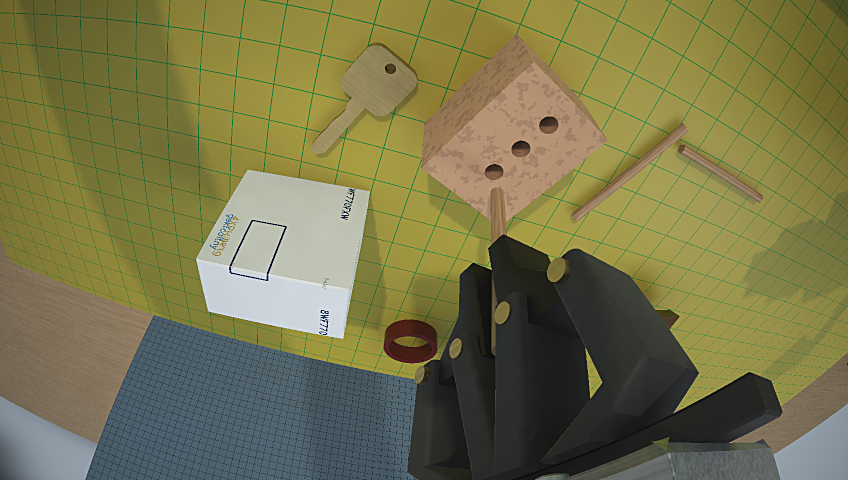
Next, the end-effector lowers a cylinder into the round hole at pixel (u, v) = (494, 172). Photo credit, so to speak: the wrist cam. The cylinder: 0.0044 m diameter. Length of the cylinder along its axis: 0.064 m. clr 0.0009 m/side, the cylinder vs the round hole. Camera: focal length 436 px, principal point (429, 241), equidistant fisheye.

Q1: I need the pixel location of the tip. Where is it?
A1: (497, 192)
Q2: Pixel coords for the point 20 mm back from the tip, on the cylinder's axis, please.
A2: (498, 228)
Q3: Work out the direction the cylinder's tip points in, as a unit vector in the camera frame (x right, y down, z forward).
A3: [0.11, -0.59, 0.80]
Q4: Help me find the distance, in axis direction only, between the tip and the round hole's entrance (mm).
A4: 5.5 mm
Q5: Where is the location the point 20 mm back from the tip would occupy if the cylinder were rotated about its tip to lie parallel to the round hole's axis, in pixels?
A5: (504, 233)
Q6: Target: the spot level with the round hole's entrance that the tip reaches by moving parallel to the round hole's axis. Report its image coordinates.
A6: (495, 183)
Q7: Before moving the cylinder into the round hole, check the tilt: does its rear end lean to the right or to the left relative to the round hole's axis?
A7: left
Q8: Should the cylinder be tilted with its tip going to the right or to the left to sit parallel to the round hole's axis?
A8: left
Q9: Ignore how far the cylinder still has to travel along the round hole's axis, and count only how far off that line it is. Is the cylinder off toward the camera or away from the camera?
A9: away from the camera
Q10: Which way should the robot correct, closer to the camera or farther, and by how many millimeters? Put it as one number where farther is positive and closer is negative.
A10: -4.3 mm
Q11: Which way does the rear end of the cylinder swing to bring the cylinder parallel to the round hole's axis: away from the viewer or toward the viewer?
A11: away
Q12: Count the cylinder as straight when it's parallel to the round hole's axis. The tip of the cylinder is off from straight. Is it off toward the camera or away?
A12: away
